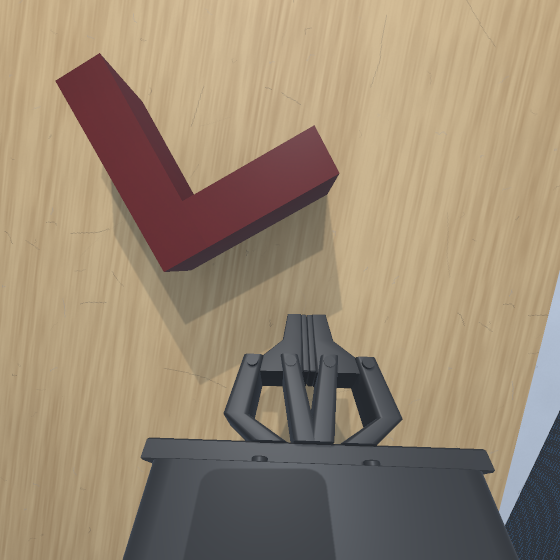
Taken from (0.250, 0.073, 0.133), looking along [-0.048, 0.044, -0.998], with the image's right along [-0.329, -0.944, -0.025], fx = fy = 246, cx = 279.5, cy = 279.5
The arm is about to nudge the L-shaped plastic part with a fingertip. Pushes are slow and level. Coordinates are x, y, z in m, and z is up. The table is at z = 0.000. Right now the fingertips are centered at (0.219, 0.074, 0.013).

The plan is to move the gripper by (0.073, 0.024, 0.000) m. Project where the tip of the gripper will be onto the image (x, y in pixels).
(208, 198)

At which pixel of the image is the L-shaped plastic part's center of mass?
(197, 185)

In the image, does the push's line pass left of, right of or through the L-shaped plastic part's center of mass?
Through it

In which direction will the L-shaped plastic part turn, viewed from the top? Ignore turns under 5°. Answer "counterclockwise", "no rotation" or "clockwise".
no rotation
